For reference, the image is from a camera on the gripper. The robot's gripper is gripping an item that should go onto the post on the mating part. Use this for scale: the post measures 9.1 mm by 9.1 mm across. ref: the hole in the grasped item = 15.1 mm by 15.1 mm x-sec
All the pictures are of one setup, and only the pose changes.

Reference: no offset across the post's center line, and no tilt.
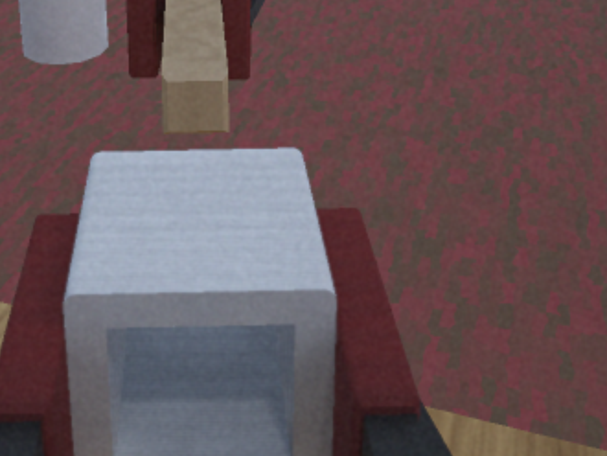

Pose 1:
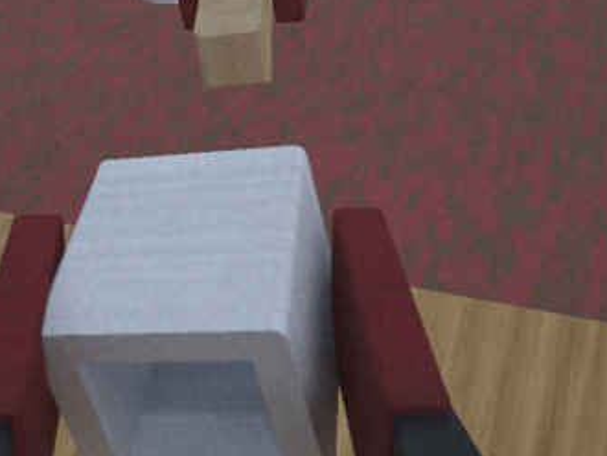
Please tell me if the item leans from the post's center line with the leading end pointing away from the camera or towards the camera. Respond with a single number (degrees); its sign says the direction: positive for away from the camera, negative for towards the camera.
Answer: -5
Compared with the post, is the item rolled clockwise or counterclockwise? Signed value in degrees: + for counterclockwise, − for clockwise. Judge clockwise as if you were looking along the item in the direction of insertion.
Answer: 4
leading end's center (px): (222, 232)

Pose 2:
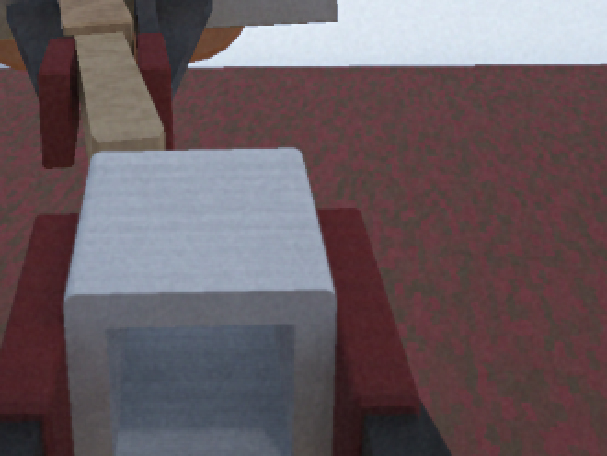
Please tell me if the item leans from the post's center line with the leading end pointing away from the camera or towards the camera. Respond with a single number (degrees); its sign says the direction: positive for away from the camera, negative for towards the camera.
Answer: -8
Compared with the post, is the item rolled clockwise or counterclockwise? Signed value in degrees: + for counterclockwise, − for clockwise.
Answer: 0
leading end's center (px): (198, 239)

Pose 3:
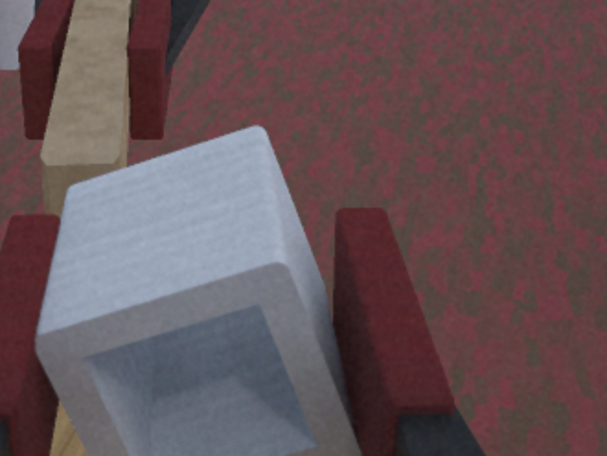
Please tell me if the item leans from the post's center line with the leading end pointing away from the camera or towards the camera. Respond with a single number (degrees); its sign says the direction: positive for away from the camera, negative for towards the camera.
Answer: 1
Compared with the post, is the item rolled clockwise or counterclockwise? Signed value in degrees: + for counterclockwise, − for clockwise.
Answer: 19
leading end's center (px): (198, 239)

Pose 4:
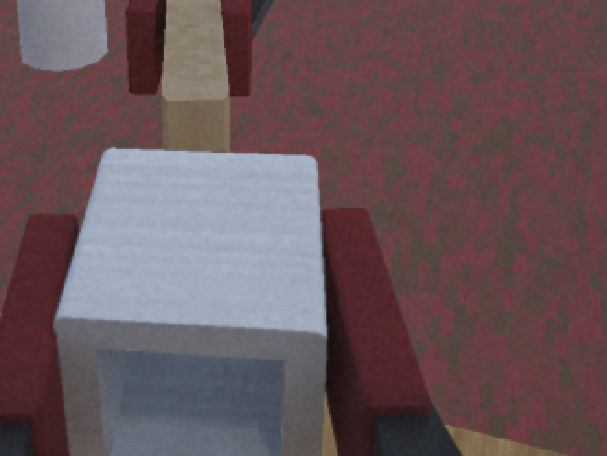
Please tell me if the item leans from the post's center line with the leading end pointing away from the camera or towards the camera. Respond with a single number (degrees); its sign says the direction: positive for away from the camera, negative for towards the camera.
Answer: -7
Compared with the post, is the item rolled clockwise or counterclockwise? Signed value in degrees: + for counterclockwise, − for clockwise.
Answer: 0
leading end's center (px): (210, 234)

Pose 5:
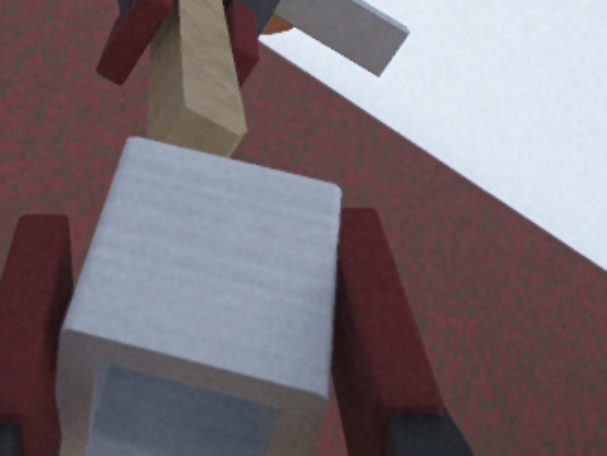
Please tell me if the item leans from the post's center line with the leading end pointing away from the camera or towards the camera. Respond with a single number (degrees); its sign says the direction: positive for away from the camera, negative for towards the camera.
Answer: -17
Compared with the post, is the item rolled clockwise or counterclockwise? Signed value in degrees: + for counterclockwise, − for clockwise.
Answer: 22
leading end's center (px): (218, 229)

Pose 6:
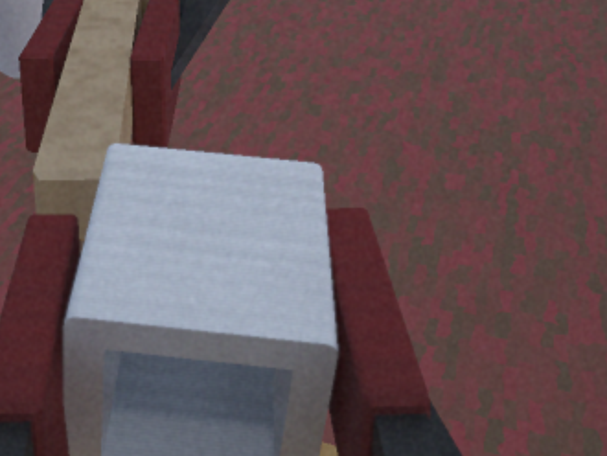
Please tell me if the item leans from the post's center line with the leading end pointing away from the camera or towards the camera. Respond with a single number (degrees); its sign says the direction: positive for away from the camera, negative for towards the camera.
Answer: -9
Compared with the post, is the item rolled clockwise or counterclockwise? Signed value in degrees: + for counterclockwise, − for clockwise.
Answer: -5
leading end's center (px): (207, 233)
